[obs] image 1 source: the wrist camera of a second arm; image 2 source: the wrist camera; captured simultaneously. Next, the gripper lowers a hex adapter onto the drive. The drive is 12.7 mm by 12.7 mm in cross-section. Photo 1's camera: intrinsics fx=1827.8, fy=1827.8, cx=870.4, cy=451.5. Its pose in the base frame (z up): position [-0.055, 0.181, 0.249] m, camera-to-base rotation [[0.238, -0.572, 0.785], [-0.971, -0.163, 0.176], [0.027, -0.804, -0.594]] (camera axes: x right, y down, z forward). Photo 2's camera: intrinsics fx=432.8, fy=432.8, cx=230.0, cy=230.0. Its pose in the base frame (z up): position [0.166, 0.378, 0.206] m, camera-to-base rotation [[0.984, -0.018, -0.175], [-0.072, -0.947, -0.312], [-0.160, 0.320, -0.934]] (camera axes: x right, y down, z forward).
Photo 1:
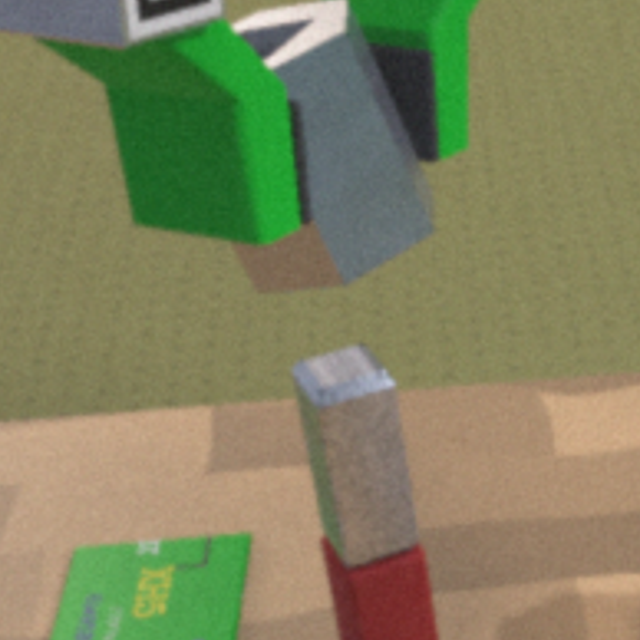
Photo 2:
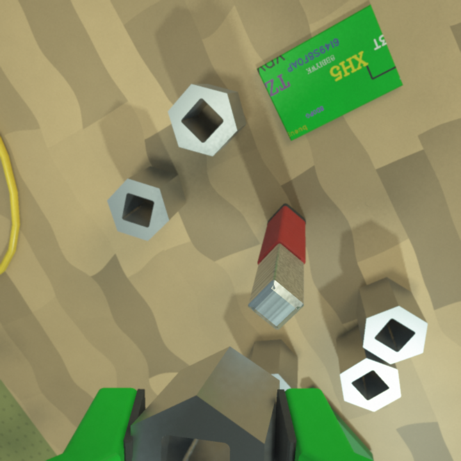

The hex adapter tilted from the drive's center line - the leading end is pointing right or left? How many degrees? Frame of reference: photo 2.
Right, 5 degrees

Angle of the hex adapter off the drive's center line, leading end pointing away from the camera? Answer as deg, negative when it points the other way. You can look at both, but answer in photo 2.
16

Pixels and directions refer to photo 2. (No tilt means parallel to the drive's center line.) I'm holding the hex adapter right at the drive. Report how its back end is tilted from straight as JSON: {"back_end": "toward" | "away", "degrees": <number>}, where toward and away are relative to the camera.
{"back_end": "toward", "degrees": 16}

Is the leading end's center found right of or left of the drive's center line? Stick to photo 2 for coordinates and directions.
Left

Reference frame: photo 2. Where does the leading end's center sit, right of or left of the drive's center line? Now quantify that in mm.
Left, 8 mm

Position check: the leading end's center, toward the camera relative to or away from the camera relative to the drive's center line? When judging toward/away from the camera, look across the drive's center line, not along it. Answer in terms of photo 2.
Away

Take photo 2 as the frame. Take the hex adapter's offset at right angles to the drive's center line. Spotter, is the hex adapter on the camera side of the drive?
No

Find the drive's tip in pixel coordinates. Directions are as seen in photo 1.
[341, 366]

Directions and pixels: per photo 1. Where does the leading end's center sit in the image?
[348, 243]

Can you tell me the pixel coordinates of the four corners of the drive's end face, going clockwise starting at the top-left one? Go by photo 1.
[296, 359], [361, 340], [385, 372], [320, 392]

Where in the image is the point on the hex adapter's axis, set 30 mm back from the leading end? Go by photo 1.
[254, 46]

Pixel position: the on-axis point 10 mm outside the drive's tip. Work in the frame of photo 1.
[331, 311]

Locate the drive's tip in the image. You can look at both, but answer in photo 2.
[275, 308]

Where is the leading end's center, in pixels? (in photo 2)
[228, 403]

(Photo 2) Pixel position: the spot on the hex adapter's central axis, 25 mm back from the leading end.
[202, 457]

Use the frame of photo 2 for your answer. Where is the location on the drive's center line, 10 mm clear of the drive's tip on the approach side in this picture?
[272, 325]

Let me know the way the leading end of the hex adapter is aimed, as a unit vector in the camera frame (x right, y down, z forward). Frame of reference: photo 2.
[0.20, -0.04, 0.98]

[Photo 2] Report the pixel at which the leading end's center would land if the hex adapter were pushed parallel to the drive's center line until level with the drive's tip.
[243, 338]

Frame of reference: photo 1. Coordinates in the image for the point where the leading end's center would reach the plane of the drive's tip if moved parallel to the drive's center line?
[376, 414]

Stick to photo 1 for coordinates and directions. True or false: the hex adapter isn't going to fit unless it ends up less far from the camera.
False

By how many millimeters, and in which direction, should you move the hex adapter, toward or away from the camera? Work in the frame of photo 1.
14 mm away from the camera

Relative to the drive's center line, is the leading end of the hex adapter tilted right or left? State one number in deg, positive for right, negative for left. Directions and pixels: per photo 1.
15

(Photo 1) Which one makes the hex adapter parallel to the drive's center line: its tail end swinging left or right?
Right

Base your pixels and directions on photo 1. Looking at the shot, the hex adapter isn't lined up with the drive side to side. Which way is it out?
Right

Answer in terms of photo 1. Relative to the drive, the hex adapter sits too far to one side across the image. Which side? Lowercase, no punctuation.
right

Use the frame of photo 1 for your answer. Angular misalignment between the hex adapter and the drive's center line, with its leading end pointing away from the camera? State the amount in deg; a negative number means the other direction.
-7

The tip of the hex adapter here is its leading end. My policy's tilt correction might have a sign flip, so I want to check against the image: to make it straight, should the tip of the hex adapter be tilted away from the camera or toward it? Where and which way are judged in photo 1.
The tip should be tilted away from the camera.
